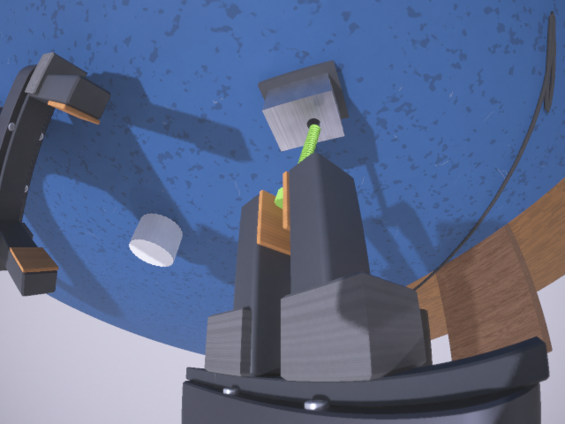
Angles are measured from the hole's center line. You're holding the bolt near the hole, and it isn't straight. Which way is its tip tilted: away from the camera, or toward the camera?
toward

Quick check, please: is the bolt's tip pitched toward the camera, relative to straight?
Yes

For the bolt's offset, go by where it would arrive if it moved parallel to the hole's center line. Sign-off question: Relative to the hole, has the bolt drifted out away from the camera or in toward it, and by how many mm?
In toward the camera, 2.6 mm

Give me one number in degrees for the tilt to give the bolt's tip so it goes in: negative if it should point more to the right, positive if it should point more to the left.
+15°

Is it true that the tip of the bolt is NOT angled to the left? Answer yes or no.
yes

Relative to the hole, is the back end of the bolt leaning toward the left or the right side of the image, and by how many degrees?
Toward the left side, 15 degrees
